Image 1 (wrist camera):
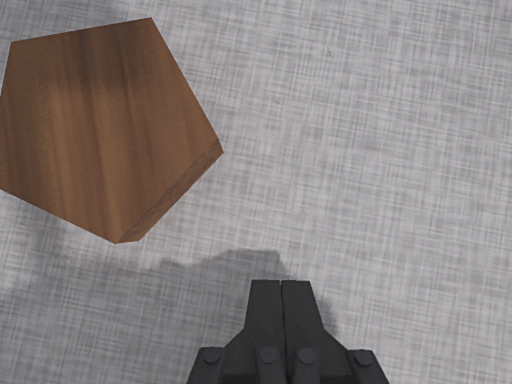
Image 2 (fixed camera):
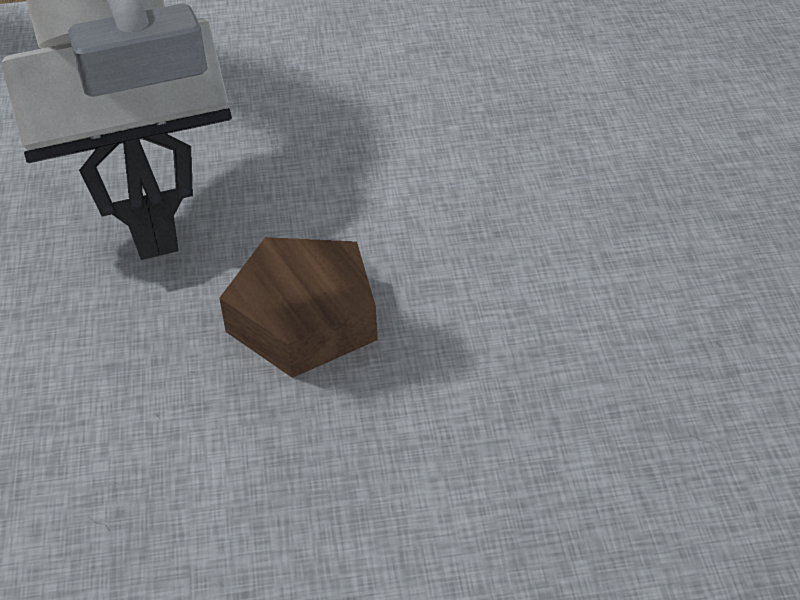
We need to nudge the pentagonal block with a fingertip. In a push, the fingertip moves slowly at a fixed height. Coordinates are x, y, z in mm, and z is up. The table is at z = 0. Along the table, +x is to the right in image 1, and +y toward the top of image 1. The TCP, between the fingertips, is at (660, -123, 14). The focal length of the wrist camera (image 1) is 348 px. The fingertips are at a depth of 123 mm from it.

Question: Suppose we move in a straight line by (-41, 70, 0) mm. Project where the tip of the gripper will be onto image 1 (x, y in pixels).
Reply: (168, 103)

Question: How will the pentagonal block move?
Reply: It slides, and turns counterclockwise by about 25° (seen from above).
